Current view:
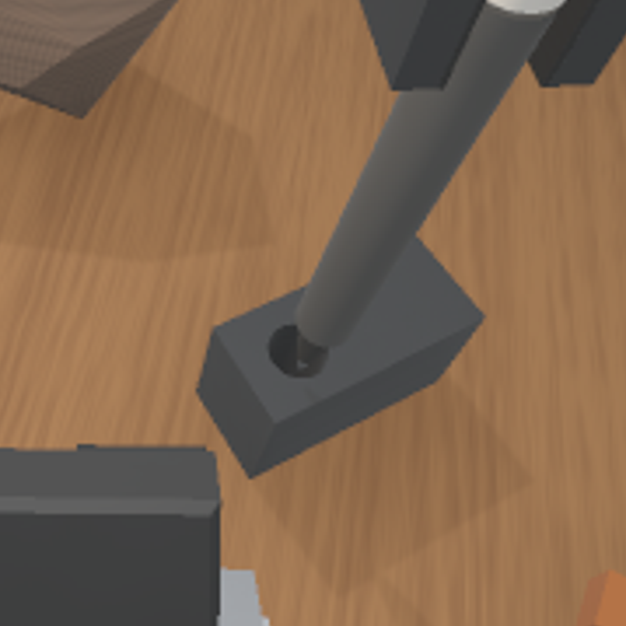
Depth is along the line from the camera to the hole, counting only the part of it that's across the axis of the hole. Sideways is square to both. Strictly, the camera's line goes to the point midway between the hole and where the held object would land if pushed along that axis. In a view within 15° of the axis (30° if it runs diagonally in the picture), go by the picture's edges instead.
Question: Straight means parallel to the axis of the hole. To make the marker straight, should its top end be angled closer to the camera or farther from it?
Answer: It should be angled farther from the camera.
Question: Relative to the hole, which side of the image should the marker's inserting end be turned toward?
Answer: Right
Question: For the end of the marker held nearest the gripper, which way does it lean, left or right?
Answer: right
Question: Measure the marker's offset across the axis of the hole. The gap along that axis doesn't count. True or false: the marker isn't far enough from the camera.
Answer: True
